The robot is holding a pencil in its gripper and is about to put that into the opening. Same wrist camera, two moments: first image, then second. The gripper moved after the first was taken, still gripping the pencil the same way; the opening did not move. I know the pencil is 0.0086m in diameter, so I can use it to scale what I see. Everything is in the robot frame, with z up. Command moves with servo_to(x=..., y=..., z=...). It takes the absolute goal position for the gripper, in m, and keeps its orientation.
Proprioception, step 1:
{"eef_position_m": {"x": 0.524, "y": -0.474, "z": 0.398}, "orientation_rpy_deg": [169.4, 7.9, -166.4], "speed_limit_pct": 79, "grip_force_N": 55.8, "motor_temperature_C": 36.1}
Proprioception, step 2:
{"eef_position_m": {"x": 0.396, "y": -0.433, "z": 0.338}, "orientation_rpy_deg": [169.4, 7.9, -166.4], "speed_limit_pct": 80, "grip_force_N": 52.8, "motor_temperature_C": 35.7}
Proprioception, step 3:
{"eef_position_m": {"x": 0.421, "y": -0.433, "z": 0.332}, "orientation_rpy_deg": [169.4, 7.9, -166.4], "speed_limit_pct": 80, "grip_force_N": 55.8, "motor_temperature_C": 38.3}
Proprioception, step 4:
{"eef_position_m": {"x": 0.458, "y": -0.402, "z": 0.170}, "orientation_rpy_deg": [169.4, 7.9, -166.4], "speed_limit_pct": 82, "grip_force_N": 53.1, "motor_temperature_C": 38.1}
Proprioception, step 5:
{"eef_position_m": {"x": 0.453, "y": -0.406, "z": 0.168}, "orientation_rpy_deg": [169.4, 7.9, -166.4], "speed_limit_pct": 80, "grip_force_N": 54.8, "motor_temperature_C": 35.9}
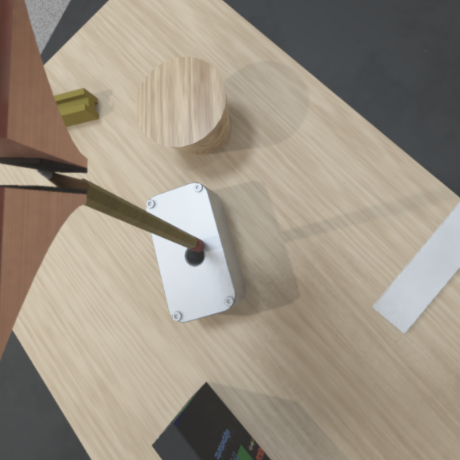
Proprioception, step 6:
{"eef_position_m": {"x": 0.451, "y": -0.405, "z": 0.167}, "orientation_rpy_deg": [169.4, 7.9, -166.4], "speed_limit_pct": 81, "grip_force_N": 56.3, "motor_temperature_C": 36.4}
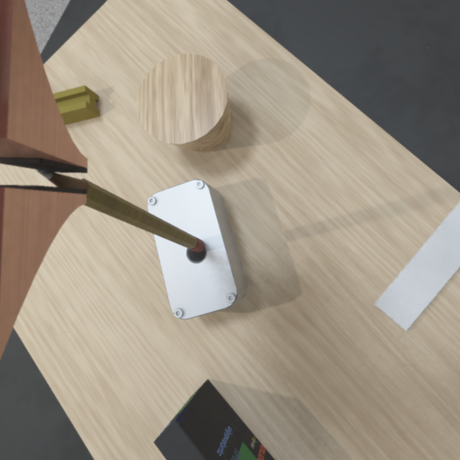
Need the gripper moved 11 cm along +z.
servo_to(x=0.451, y=-0.405, z=0.277)
